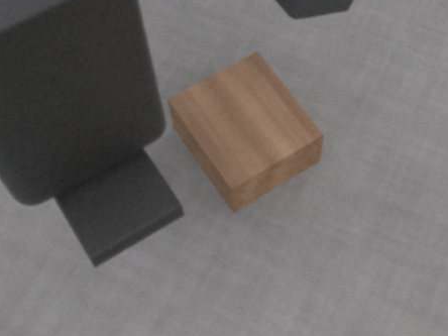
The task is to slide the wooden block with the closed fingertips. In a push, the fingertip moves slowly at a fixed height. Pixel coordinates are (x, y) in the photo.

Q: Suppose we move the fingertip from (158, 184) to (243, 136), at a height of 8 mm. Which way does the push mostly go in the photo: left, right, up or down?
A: right

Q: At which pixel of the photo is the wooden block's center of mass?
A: (245, 131)

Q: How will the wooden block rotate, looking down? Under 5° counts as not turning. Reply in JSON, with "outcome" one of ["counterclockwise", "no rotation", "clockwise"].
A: {"outcome": "no rotation"}
